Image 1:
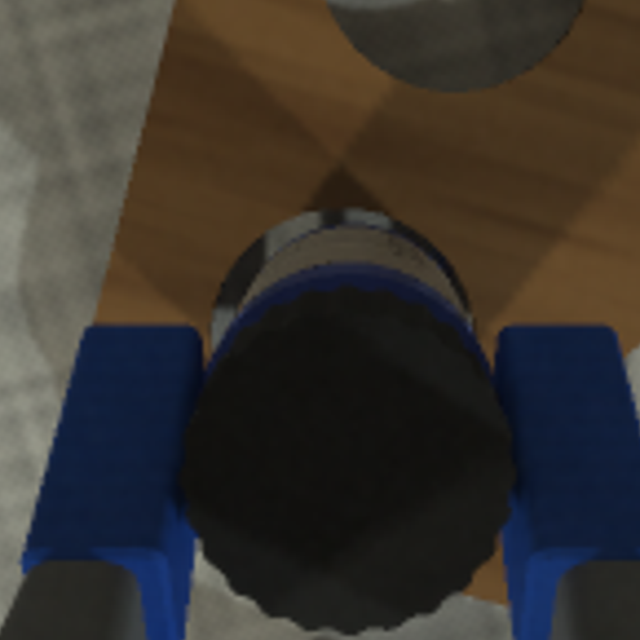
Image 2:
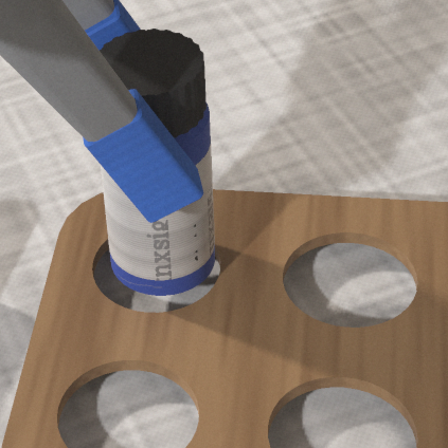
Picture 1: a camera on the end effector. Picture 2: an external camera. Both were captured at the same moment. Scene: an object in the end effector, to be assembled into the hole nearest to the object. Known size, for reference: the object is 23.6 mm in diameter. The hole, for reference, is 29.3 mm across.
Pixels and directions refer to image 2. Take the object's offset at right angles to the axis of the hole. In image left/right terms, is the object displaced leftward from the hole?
No

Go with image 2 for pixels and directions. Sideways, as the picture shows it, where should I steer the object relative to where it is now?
Further left

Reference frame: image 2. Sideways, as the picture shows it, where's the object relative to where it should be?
Too far right

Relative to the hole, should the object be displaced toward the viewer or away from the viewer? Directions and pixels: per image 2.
Away from the viewer
